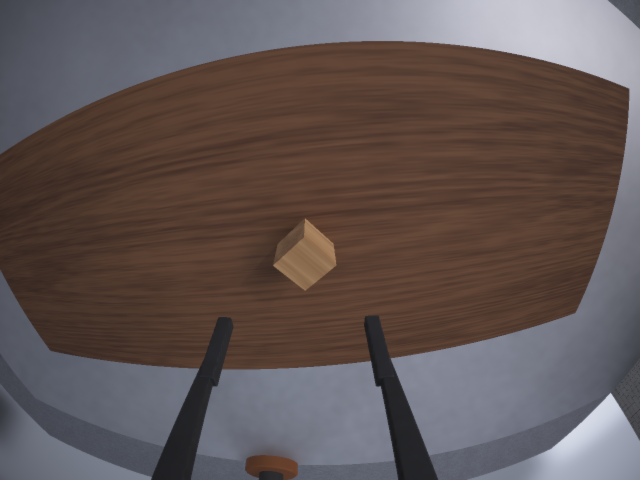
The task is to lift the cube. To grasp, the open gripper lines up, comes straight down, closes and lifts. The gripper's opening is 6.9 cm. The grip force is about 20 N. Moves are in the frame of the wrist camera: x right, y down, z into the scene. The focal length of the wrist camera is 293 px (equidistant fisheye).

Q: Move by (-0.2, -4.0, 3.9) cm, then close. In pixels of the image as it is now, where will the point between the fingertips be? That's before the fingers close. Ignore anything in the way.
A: (298, 244)

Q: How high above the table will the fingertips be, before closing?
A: 1.0 cm

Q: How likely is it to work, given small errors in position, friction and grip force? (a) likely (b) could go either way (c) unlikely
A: c

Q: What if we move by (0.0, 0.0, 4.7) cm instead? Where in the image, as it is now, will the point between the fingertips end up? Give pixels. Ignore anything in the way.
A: (302, 303)

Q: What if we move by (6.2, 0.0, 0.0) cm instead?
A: (415, 320)

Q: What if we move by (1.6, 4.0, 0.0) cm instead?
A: (328, 390)

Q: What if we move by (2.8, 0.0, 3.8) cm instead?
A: (346, 306)

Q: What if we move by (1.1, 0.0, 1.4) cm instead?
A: (319, 316)

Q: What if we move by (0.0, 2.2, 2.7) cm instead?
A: (301, 344)

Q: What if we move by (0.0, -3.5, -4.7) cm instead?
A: (286, 261)

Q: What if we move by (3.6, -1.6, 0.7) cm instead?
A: (365, 289)
